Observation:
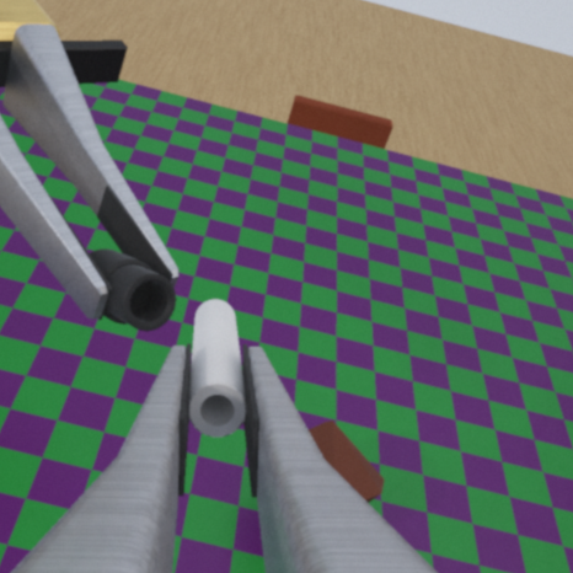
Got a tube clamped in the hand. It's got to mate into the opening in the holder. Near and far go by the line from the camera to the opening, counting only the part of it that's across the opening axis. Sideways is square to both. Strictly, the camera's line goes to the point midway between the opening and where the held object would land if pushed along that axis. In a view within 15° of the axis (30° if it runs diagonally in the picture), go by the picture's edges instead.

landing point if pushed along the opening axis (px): (187, 306)

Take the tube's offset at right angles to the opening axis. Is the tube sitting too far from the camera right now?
Yes

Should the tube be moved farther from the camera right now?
No
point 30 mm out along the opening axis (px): (207, 330)
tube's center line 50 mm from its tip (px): (216, 383)
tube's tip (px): (215, 318)
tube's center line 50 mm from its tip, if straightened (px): (341, 376)
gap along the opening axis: 15.2 mm
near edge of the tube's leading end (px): (198, 308)
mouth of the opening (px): (150, 302)

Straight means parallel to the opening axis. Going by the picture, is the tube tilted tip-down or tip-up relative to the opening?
tip-up

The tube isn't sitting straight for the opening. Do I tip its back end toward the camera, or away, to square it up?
Away

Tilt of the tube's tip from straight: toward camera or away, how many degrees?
Away, 28°
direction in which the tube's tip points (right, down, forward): [0.00, -0.23, 0.97]
